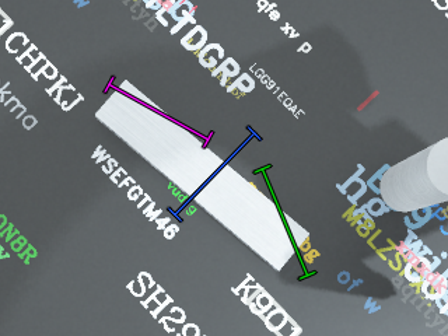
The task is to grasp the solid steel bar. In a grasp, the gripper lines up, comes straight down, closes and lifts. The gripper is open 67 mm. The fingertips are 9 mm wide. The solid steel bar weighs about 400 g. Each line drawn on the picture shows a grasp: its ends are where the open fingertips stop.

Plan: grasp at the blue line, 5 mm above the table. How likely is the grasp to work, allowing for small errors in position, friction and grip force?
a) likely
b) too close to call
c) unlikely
a
